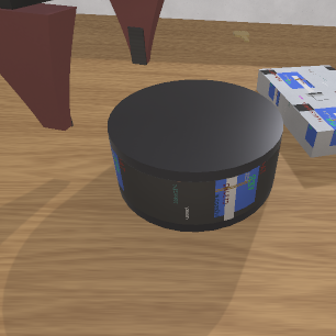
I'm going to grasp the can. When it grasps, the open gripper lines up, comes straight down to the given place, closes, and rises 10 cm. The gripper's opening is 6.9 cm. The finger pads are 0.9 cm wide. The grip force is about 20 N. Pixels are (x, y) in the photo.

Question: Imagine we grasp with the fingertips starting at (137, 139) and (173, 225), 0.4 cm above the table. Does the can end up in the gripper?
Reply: No
